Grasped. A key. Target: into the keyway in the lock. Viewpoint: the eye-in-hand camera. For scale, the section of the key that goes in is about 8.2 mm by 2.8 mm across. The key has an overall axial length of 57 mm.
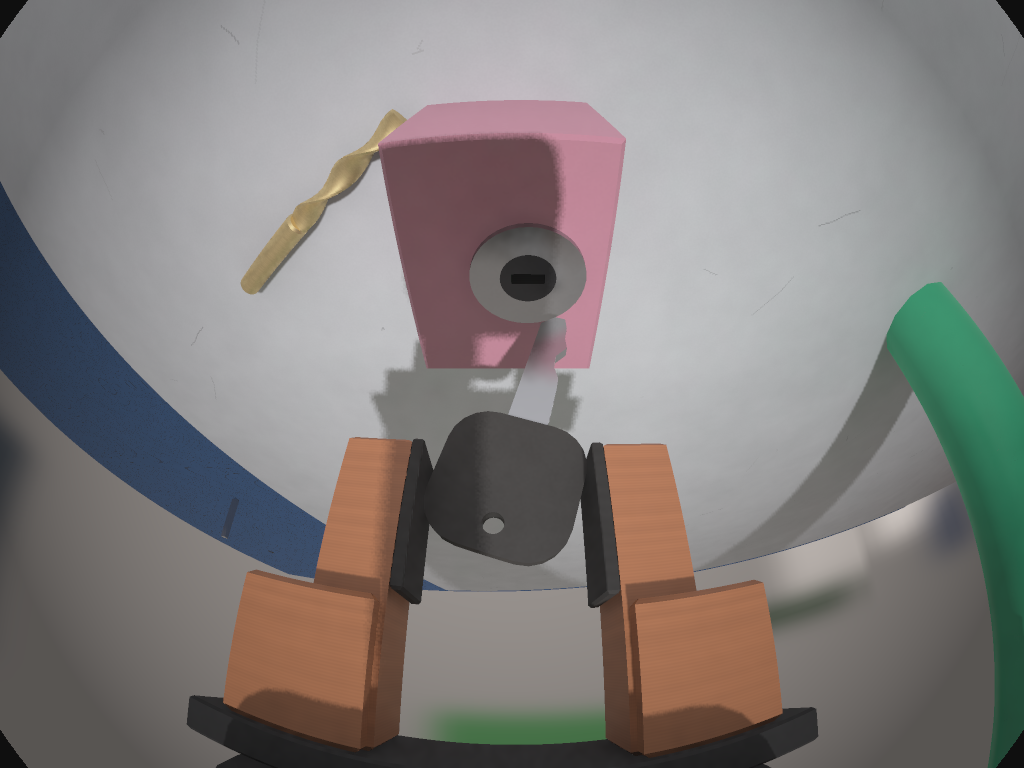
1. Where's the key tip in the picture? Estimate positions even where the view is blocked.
(559,322)

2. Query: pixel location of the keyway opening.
(528,279)

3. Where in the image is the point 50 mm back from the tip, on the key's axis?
(496,515)

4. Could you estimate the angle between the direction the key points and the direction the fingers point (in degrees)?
17 degrees

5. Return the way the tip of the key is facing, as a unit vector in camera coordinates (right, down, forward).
[0.29, -0.78, 0.56]

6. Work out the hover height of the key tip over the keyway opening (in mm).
8 mm

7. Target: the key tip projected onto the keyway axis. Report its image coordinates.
(528,298)

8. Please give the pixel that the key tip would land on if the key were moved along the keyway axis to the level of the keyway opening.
(557,302)

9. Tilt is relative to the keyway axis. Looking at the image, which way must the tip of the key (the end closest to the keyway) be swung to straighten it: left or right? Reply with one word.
left

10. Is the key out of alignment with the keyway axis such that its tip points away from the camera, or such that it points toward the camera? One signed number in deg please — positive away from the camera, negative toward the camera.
-2

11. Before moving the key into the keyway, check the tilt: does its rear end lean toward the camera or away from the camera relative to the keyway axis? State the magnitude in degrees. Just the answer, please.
Away, 2 degrees

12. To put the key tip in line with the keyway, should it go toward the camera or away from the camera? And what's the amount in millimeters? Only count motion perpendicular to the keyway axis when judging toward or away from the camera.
Toward, 8 mm

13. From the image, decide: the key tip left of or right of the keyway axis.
Right

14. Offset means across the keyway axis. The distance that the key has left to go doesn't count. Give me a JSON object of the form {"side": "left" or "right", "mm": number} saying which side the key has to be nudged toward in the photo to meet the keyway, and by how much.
{"side": "left", "mm": 7}

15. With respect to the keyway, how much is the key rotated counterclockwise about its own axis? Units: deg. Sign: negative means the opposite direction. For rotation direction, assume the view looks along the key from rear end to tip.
-2
